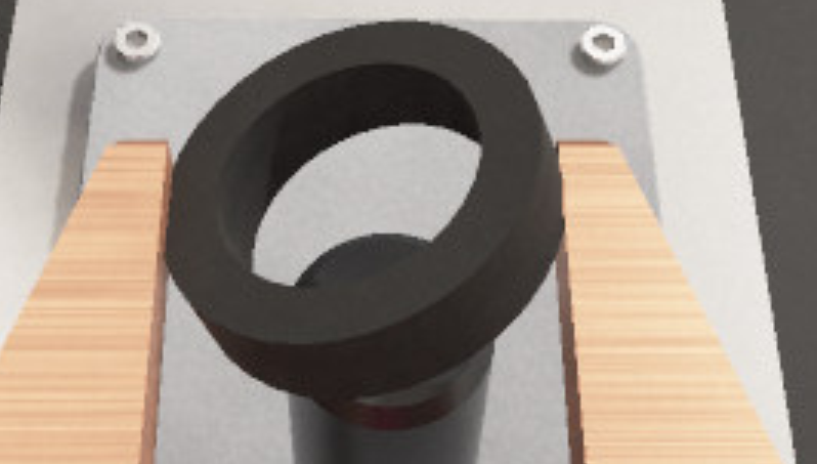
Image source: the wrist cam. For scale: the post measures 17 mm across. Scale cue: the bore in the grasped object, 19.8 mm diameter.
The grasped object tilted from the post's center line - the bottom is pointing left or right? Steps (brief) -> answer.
Bottom at (378, 229)
10 mm back along its center line: (332, 143)
If it were straight, that would be at (379, 157)
The difference has a component of 48.5 px left
At about 14.57 px/mm, that's 48.5 / 14.57 = 3.3 mm
Its top leans asin(3.3 / 10) = 19° that way, so its bottom points right
So: Right
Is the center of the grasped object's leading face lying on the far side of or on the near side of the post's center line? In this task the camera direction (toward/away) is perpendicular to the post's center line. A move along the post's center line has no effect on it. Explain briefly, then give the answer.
Bottom at (378, 229), post at (389, 320)
Gap along the axis ≈ 12.8 mm
Pushed straight on, it lands at (377, 308)
Its miss has a component of 12.0 px to the far side
Scale that way ≈ 11.61 px/mm
Offset = 12.0 / 11.61 = 1.0 mm
So: Far side
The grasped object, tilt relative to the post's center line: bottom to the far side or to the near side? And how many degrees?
Near side, 9°
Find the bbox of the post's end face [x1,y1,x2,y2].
[298, 240, 479, 406]
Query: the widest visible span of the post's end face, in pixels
181 px
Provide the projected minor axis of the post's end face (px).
166 px
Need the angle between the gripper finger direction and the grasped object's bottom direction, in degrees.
100°
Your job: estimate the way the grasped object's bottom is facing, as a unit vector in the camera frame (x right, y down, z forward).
[0.33, 0.69, 0.64]
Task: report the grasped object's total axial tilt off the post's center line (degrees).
21°
